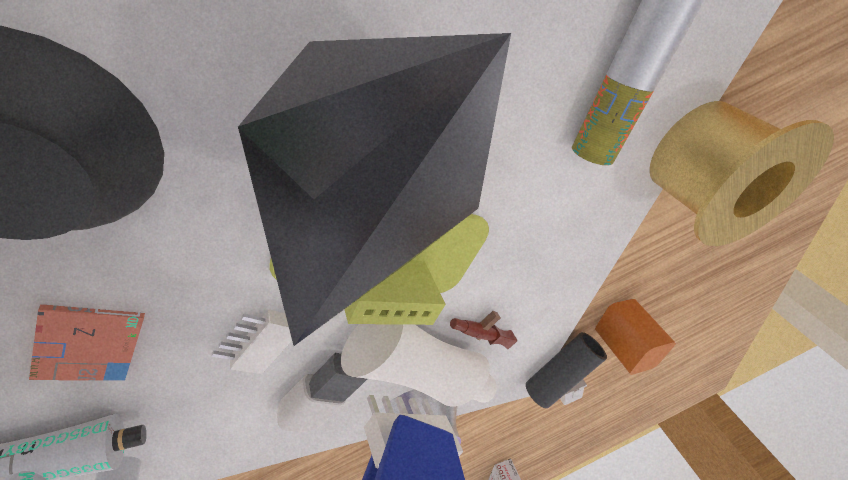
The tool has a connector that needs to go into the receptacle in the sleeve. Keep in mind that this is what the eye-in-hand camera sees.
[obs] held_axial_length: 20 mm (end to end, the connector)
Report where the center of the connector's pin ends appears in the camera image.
[398, 398]
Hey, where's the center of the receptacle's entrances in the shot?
[399, 313]
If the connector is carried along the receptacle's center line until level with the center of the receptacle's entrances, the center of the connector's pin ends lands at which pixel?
[382, 348]
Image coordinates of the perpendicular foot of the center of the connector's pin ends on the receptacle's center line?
[418, 364]
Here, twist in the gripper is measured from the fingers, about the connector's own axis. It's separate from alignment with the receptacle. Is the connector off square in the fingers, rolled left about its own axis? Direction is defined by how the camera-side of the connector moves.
No
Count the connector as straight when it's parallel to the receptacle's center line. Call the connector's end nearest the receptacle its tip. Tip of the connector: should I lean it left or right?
Right.
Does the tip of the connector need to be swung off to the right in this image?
Yes.
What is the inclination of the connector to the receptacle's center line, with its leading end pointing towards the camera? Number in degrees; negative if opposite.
-6
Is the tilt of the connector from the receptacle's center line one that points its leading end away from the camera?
Yes
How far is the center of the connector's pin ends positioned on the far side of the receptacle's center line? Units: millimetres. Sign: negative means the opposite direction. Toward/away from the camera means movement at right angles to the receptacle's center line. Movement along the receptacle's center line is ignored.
15
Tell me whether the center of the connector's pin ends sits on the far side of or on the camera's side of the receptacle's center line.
Far side
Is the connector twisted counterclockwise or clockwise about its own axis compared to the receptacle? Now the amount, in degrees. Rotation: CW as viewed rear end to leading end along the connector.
11° clockwise
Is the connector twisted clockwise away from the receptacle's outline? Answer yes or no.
Yes
